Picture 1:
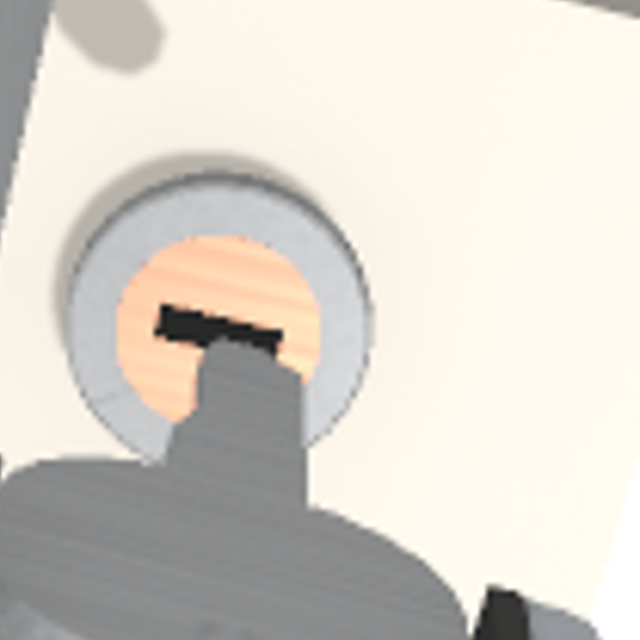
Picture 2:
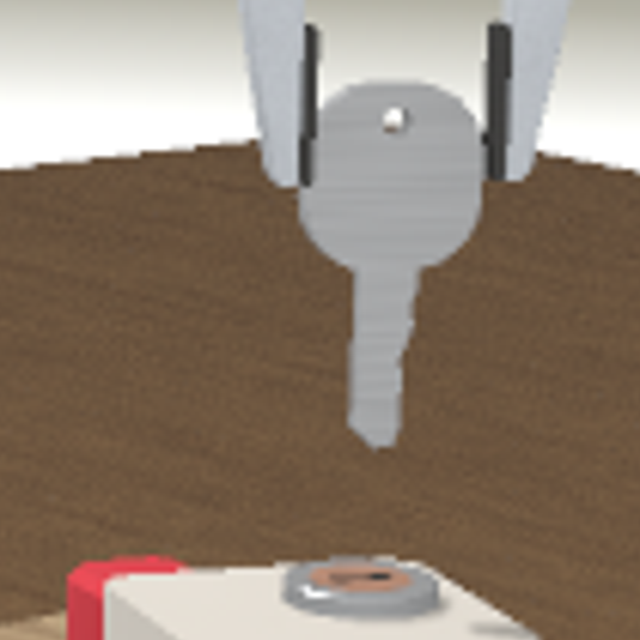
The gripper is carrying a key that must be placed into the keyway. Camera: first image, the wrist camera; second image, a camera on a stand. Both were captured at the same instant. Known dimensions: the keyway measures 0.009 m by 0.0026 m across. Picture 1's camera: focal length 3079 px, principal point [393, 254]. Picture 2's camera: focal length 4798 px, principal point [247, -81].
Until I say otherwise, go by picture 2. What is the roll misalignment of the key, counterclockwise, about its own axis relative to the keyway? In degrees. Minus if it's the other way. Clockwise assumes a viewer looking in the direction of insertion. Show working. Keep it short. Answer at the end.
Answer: Across its tip, its midline runs from [370, 446] to [388, 445]
Matched to the keyway, that would run from [371, 446] to [388, 445]
So it's rolled about 2° clockwise
=> -2

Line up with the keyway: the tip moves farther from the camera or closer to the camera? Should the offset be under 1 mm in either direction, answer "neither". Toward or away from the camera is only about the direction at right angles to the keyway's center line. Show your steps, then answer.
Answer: Picture 2: tip at [379, 446], keyway at [360, 578]
Picture 1: tip at [236, 359], keyway at [218, 333]
Let g be the gap along the axis, d the offset away from picture 2's camera, and s the offset to the right in picture 2
s ≈ 1.8 mm
In picture 2 it looks 18.3 mm out along the axis: 0.97 g + 0.25 d = 18.3
In picture 1 it looks 1.6 mm out along the axis: 0.33 g + 0.79 d - 0.51 s = 1.6
Solving: g = 20.2 mm, d = -5.3 mm
=> Farther
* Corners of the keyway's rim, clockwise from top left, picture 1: [160, 302], [284, 331], [275, 365], [152, 336]
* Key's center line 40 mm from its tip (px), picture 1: [222, 618]
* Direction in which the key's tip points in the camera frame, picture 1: [-0.03, -0.30, 0.95]
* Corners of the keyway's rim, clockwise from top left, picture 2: [327, 577], [386, 574], [394, 578], [334, 582]
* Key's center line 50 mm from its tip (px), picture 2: [394, 91]
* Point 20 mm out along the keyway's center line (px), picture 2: [366, 439]
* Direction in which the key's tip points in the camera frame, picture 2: [-0.04, 0.99, 0.12]
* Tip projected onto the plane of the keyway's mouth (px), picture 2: [373, 588]
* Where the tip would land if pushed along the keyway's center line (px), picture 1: [241, 263]
